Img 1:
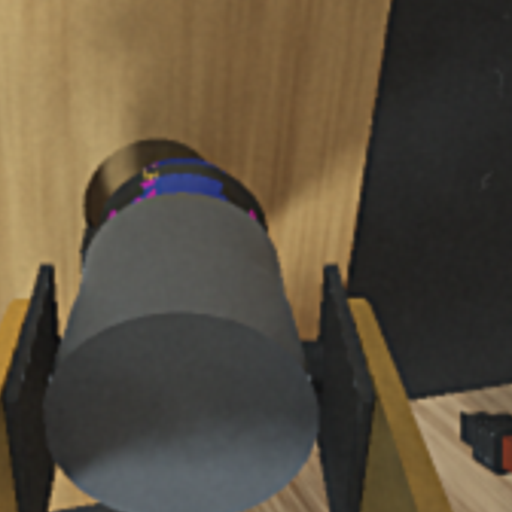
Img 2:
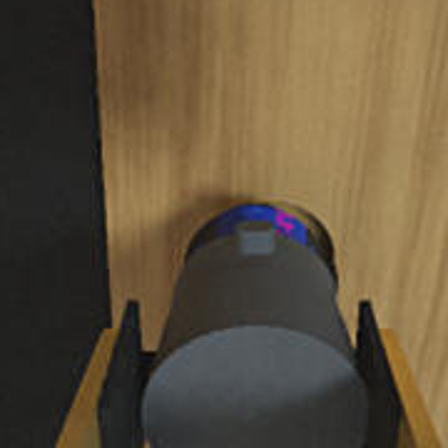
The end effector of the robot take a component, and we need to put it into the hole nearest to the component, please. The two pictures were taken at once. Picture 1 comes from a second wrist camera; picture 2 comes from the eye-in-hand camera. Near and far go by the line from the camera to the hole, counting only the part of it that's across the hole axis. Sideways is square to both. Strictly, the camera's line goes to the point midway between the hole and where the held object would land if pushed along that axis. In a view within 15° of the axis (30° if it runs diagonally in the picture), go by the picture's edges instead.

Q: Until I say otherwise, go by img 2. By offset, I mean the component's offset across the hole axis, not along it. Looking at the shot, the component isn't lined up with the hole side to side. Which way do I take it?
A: Right
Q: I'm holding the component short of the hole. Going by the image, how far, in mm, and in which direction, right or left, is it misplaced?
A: 4.8 mm, left
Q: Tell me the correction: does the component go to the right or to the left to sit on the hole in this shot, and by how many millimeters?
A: To the right, 4.8 millimeters
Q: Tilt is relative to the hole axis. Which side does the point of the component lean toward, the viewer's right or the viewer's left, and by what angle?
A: The viewer's left, 14°
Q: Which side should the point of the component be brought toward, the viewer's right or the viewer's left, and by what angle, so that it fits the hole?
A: The viewer's right, 14°
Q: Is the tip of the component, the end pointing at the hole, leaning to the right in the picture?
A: No
